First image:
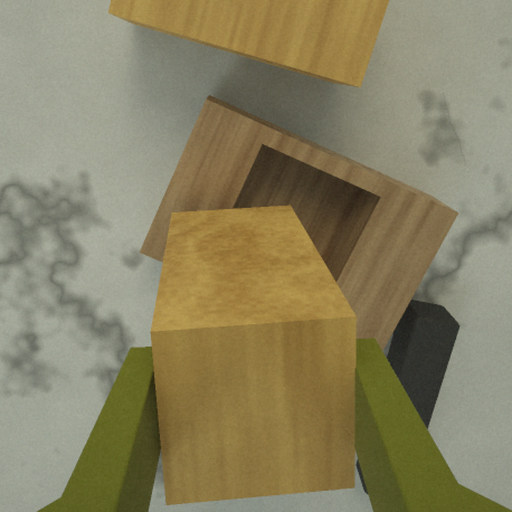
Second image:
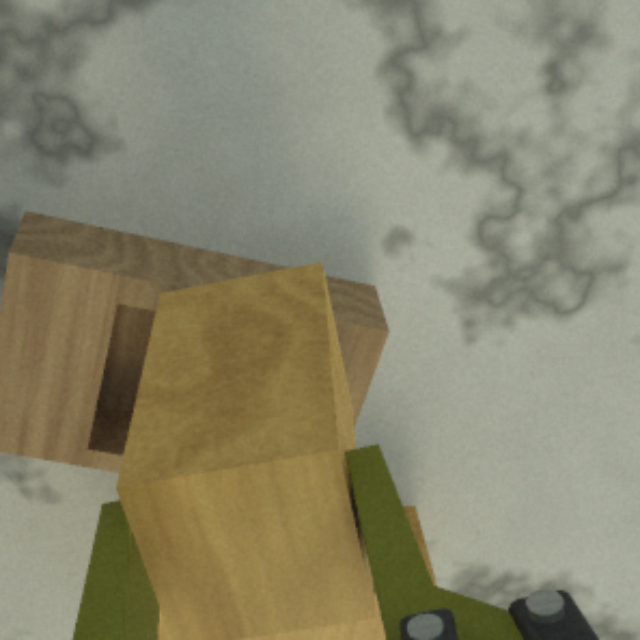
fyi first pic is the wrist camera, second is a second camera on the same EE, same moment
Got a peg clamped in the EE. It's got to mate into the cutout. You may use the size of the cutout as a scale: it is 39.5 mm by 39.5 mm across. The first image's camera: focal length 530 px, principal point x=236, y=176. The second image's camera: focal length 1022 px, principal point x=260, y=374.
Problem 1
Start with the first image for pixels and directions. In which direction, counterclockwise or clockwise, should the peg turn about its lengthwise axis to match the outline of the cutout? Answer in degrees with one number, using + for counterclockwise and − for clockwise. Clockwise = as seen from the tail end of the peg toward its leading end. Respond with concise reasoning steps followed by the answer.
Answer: Across its leading end, its midline runs from x=176, y=268 to x=291, y=260
Matched to the cutout, that would run from x=180, y=243 to x=286, y=285
So it's rolled about 27° counterclockwise
Answer: -27

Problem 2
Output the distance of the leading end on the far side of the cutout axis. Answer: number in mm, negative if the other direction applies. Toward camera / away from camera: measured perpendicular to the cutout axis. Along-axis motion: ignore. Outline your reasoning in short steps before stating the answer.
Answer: The first image: leading end at x=234, y=264, cutout at x=293, y=228
The second image: leading end at x=258, y=349, cutout at x=187, y=395
Let g be the gap along the axis, d the offset away from the first image's camera, and s the offset to the right in the first image
s ≈ -19.8 mm
In the first image it looks 3.8 mm out along the axis: 0.32 g + 0.93 d + 0.18 s = 3.8
In the second image it looks -10.6 mm out along the axis: 0.54 g - 0.77 d + 0.34 s = -10.6
Solving: g = 2.8 mm, d = 7.0 mm
Answer: 7.0

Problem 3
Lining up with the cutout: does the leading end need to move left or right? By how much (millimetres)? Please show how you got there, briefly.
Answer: Leading end at x=234, y=264, cutout at x=293, y=228
Gap along the axis ≈ 2.8 mm
Pushed straight in, it lands at x=234, y=261
Its miss has a component of 64.5 px left
Scale that way ≈ 3.25 px/mm
Offset = 64.5 / 3.25 = 19.8 mm
Answer: 19.8 mm right

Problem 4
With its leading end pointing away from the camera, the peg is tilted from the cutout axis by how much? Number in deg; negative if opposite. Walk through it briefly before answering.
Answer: Leading end at x=234, y=264
50 mm back along its center line: x=248, y=355
If it were straight, that would be at x=235, y=350
The difference has a component of 7.7 px away from the camera
At about 4.31 px/mm, that's 7.7 / 4.31 = 1.8 mm
Its tail end leans asin(1.8 / 50) = 2° that way, so its leading end points toward the camera
Answer: -2

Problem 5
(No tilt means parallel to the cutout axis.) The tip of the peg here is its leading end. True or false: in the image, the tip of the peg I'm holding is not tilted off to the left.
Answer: False

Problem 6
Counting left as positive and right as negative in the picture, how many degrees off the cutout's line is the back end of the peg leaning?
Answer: -3°
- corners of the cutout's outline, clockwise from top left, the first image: x=262, y=143, x=380, y=196, x=323, y=307, x=208, y=259
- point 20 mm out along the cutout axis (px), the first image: x=302, y=250
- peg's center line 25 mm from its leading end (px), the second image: x=256, y=410
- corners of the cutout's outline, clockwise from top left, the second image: x=117, y=303, x=293, y=339, x=250, y=478, x=87, y=449
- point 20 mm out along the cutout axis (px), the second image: x=185, y=446
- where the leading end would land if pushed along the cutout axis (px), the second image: x=258, y=342

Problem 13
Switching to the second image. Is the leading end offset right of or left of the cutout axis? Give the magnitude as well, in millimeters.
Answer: 16.2 mm right

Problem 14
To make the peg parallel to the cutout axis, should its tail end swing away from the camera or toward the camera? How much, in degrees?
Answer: 1° away

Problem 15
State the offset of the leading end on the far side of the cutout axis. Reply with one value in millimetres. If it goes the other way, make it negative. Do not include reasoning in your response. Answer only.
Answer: -13.4

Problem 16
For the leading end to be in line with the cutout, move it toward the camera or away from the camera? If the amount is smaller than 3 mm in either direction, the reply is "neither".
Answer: away
